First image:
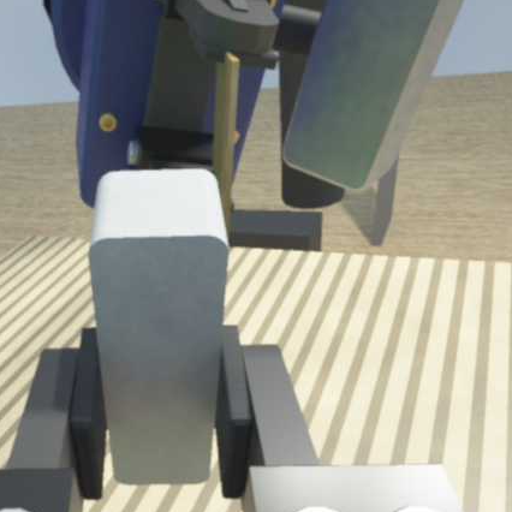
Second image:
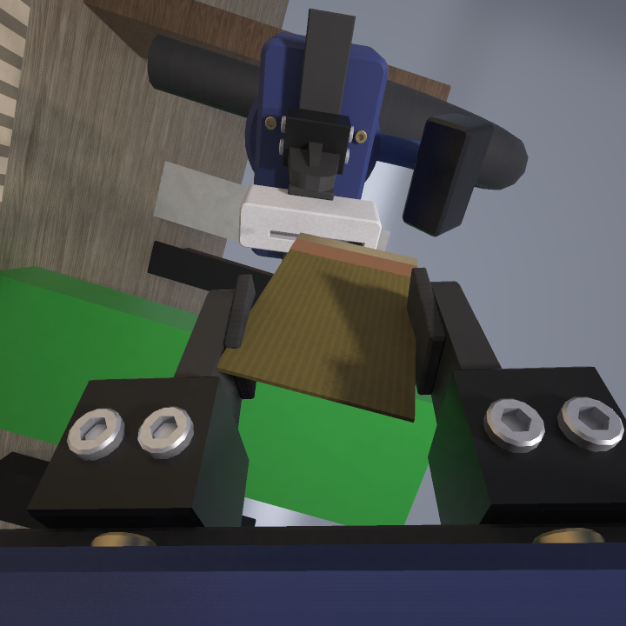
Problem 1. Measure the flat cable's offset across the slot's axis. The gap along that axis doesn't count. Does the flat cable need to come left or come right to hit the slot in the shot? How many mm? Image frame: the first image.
Left, 14.9 mm
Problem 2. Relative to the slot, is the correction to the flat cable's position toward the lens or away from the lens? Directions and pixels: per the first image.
Away from the lens
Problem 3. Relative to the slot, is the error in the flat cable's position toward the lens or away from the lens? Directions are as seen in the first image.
Toward the lens
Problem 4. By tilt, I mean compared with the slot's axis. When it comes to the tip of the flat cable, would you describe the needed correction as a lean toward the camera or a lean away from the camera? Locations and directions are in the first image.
Away
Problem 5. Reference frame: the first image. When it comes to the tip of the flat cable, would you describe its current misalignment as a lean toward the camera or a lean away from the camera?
Toward
